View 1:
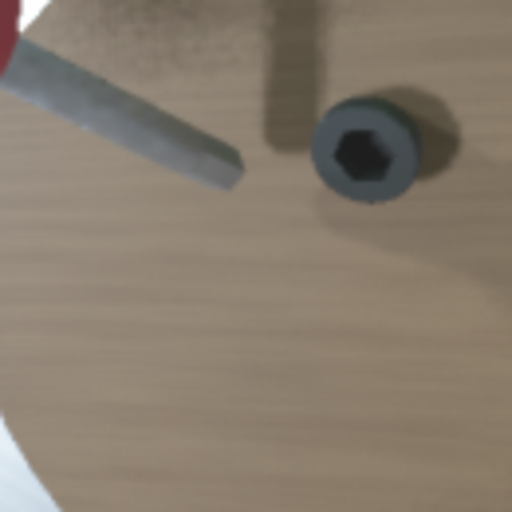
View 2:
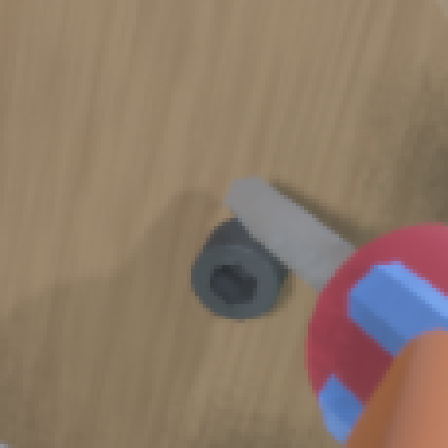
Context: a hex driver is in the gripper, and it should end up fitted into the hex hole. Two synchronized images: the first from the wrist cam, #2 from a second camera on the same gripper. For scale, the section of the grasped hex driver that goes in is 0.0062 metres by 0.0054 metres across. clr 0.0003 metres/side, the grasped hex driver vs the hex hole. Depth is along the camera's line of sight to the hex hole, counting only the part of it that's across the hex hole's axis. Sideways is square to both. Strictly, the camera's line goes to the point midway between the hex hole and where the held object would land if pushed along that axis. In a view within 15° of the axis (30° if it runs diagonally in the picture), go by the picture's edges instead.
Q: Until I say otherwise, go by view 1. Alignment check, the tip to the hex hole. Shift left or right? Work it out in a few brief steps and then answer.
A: Tip at (224, 169), hex hole at (363, 155)
Gap along the axis ≈ 3.6 mm
Pushed straight in, it lands at (229, 163)
Its miss has a component of 135.2 px left
Scale that way ≈ 8.83 px/mm
Offset = 135.2 / 8.83 = 15.3 mm
=> Right
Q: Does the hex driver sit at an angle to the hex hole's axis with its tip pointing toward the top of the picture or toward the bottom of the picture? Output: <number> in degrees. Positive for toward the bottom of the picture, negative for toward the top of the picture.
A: 23
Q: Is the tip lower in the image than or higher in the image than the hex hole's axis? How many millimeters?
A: Lower, 2.9 mm
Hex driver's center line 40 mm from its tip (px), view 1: (25, 70)
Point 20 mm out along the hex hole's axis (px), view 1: (348, 190)
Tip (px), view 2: (246, 197)
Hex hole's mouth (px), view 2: (233, 284)
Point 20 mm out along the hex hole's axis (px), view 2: (190, 365)
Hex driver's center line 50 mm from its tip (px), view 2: (398, 321)
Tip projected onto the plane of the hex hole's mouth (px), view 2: (253, 185)
